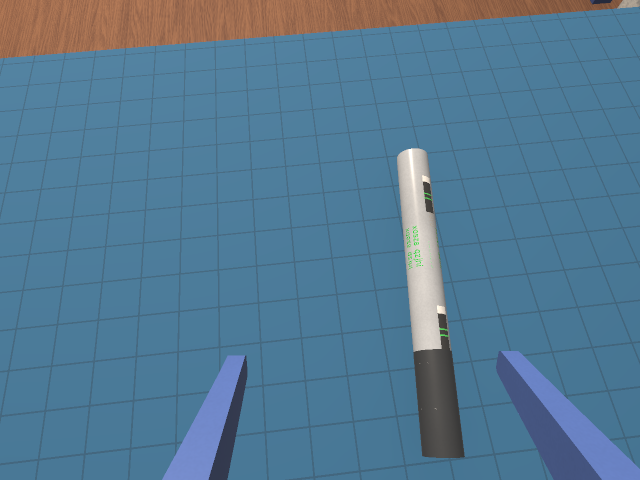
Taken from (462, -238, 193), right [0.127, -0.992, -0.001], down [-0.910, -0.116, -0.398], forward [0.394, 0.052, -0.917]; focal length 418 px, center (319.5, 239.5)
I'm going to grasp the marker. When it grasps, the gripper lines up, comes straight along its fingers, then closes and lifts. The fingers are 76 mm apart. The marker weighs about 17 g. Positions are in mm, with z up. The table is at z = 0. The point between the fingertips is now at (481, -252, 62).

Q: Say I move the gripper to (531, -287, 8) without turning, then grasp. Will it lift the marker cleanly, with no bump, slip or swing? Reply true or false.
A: true

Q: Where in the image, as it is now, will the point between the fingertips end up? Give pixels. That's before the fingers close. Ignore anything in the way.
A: (443, 274)

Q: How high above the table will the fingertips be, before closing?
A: 8 mm

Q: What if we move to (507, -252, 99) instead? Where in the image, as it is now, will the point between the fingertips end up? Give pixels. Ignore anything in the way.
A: (397, 234)

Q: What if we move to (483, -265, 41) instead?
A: (404, 367)
